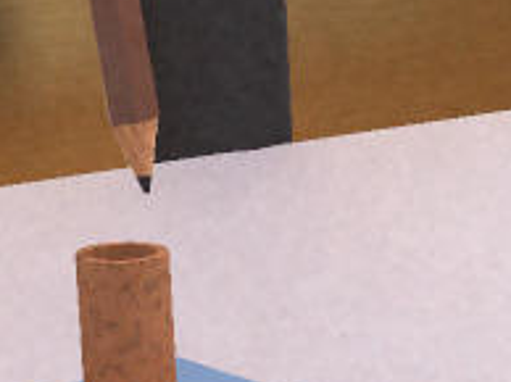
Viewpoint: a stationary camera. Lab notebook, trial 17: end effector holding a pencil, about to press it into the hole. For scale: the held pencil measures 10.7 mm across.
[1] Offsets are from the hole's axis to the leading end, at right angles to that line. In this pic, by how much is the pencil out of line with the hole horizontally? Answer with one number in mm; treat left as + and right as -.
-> -5.5 mm
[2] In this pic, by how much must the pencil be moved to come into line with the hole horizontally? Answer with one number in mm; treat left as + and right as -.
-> +5.5 mm
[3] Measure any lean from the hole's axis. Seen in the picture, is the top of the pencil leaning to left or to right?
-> left
